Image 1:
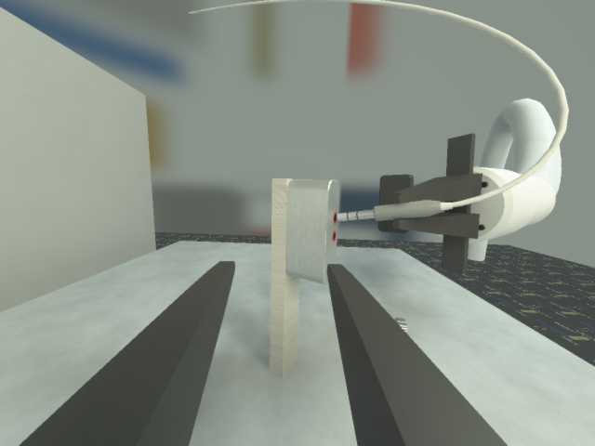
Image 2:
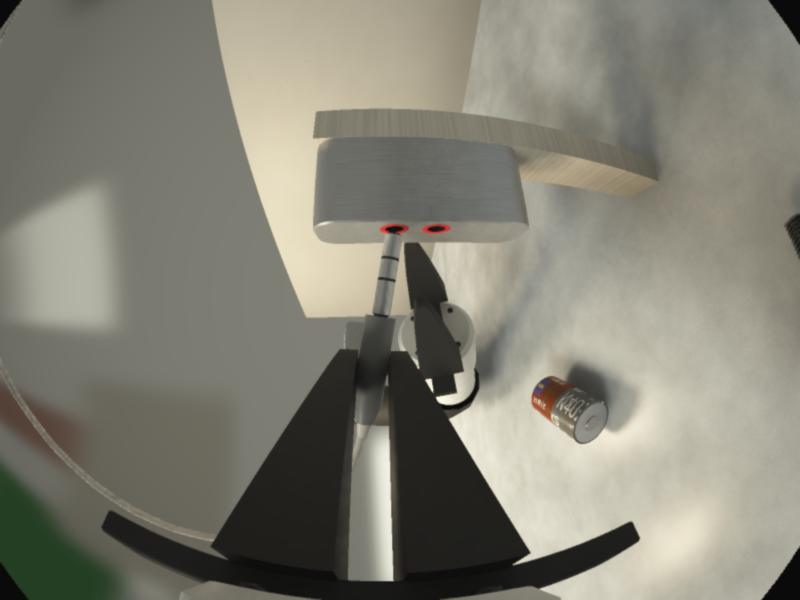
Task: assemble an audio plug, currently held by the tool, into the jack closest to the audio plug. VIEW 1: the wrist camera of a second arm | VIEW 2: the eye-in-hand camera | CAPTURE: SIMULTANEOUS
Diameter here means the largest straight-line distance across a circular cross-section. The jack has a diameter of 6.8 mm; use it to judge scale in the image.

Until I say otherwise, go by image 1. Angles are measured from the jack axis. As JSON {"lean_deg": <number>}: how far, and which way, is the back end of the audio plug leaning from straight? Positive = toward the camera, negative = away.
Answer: {"lean_deg": 4.8}

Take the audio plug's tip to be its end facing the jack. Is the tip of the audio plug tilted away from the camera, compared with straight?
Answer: Yes

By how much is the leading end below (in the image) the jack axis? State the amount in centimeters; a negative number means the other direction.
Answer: 0.0
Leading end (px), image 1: (337, 217)
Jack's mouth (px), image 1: (335, 217)
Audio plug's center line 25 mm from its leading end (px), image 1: (368, 214)
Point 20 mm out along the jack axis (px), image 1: (360, 219)
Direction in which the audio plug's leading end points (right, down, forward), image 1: [-0.84, 0.09, 0.54]
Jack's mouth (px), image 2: (394, 229)
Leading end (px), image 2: (394, 233)
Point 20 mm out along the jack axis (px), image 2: (396, 283)
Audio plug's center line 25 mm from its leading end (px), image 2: (383, 302)
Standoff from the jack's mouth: 0.2 cm
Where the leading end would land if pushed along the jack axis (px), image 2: (394, 229)
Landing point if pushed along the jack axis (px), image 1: (335, 217)

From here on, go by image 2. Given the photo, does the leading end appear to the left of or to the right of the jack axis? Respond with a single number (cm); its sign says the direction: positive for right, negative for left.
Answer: 0.0
